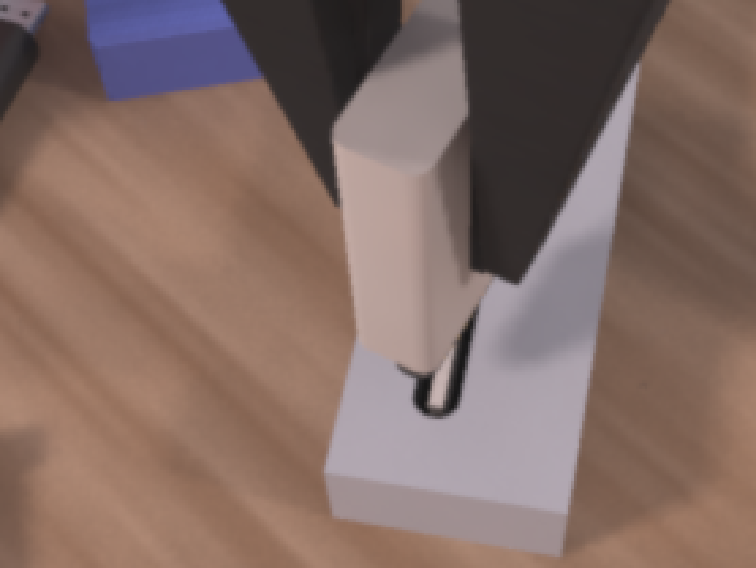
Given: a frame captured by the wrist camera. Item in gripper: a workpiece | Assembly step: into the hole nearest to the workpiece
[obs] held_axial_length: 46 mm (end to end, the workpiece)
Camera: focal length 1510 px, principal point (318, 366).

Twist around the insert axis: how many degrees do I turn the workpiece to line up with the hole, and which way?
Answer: 18°, counterclockwise

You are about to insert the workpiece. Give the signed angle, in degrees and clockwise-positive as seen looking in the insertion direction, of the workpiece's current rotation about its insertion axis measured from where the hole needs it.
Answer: +18°

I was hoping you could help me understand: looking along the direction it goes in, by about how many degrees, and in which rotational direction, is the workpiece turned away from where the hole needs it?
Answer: 18° clockwise
